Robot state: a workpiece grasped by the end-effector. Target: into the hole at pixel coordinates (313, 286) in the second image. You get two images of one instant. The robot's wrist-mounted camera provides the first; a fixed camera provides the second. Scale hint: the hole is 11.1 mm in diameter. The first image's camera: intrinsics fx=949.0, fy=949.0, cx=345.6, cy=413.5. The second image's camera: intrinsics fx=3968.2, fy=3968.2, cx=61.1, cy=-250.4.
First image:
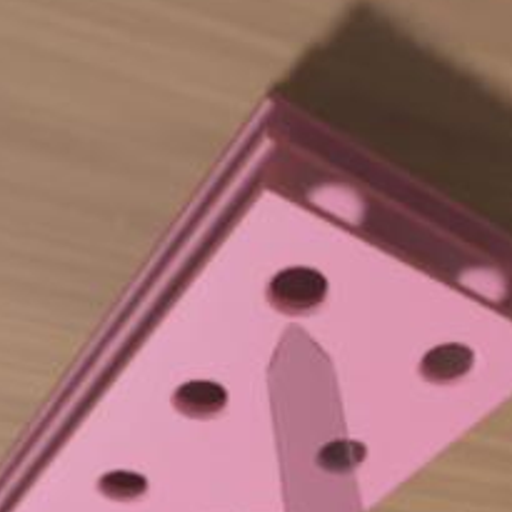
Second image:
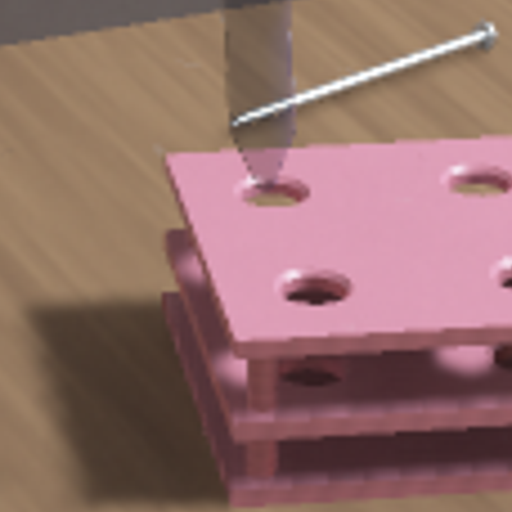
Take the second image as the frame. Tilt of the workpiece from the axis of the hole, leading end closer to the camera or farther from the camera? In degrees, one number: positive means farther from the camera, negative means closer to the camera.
-5

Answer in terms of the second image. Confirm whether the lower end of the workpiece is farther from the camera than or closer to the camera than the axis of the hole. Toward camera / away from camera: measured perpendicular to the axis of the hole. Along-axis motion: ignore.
Closer

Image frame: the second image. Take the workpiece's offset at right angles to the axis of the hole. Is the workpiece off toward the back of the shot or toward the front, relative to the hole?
Toward the front

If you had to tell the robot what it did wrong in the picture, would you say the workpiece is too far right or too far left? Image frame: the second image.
I'd say it's too far left.

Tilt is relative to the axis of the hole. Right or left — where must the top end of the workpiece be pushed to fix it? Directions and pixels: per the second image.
It must be pushed to the right.

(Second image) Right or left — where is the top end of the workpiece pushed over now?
It is pushed over to the left.
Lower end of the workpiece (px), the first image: (293, 327)
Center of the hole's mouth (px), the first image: (299, 291)
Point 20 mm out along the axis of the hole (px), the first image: (301, 372)
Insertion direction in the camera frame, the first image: [-0.05, -0.77, 0.64]
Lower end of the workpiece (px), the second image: (265, 187)
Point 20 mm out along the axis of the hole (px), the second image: (316, 175)
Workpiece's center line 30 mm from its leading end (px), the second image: (256, 9)
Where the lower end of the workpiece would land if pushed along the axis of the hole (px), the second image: (261, 313)
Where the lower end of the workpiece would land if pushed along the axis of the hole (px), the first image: (291, 235)

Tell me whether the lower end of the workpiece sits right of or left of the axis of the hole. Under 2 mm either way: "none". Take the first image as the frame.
none

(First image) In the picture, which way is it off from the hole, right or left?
left

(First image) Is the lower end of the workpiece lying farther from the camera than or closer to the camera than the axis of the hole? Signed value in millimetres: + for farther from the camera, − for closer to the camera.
-13.2
